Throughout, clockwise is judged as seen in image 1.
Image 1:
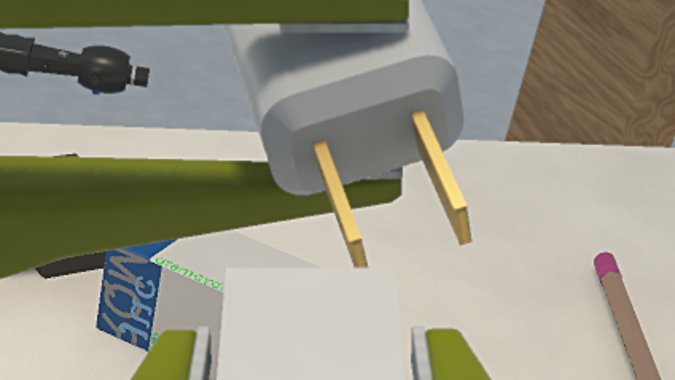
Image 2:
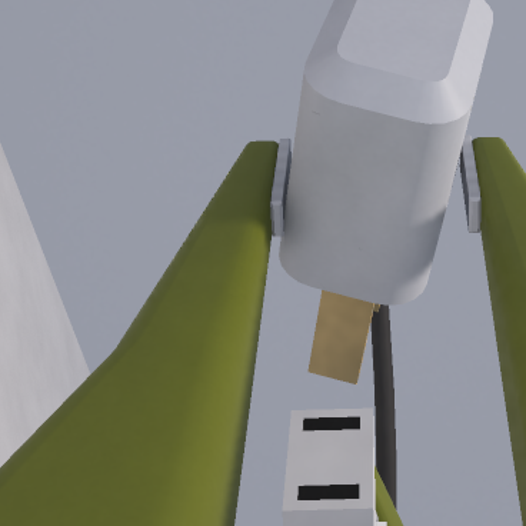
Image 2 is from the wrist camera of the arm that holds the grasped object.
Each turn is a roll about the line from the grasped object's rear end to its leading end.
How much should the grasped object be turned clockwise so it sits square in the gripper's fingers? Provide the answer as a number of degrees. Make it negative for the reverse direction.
12.8

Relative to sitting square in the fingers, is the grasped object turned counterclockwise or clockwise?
Counterclockwise

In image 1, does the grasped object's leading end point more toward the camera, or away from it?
Toward
